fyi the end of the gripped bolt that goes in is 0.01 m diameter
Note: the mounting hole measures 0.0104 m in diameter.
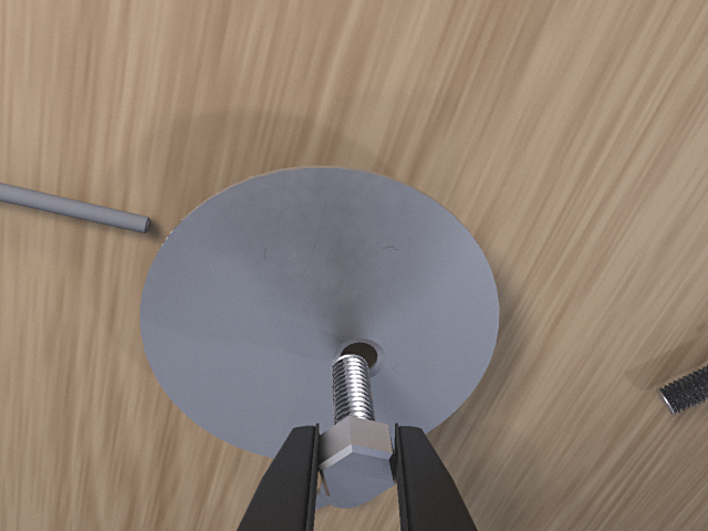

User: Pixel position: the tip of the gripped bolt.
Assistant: (349, 368)

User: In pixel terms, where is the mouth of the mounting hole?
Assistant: (359, 359)

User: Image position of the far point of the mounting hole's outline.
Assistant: (360, 374)

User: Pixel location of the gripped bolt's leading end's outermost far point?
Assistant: (351, 382)

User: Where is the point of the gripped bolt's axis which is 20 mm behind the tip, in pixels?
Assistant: (354, 424)

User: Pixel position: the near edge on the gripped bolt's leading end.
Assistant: (348, 353)

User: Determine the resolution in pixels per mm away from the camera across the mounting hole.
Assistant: 2.9

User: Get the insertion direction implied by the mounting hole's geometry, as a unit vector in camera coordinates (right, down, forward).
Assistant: [-0.05, -0.49, 0.87]

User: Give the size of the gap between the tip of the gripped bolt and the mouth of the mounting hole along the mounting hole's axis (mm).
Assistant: 6

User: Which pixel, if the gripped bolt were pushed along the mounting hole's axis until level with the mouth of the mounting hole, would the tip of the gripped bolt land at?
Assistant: (348, 353)

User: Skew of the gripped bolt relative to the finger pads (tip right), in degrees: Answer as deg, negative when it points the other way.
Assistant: -4

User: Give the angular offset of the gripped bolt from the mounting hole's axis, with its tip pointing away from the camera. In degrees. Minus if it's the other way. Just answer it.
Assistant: 0

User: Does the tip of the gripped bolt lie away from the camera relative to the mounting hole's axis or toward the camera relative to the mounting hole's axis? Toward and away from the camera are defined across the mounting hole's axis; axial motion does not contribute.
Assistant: Toward

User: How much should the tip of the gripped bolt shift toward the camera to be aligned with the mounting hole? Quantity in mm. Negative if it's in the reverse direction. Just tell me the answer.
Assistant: -2

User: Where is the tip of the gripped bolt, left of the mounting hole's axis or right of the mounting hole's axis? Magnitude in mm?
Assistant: 3 mm left
